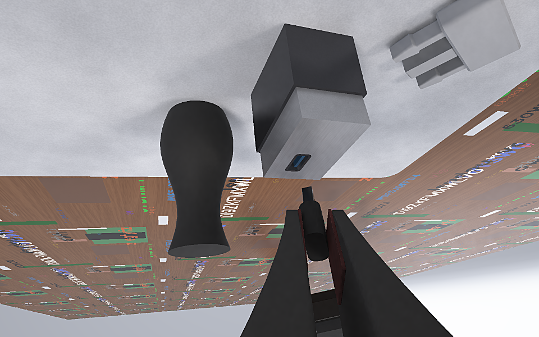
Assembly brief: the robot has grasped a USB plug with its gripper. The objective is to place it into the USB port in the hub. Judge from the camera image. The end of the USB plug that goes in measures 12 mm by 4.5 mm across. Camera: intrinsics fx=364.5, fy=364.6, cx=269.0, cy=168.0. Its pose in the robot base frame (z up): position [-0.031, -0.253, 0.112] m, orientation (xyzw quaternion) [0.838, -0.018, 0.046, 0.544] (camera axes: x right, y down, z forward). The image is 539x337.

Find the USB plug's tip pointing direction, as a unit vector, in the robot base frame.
[0.09, -0.52, -0.85]
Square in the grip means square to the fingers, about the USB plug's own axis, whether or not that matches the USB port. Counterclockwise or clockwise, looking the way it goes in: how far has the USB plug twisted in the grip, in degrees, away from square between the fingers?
counterclockwise, 15 degrees
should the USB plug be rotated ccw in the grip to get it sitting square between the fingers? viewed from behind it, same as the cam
no
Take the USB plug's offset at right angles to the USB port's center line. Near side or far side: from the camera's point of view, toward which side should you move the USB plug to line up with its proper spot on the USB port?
Near side
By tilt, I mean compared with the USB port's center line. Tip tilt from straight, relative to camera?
28° away from the camera.
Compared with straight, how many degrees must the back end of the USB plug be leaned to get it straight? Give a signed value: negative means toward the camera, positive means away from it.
+28°
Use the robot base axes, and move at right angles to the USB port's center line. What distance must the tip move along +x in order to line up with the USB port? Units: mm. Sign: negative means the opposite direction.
-4.3
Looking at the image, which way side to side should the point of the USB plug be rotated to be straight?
Left
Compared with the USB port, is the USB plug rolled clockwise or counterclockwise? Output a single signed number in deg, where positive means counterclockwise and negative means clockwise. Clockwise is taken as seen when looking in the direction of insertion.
32
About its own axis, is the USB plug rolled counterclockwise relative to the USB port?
yes
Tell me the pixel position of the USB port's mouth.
(297, 163)
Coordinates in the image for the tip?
(309, 197)
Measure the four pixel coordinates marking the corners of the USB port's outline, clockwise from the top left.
(297, 155), (309, 156), (297, 170), (287, 169)
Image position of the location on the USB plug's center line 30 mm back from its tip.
(316, 246)
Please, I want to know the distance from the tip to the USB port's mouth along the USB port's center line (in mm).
11.4 mm
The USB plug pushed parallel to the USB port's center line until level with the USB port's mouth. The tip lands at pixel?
(304, 174)
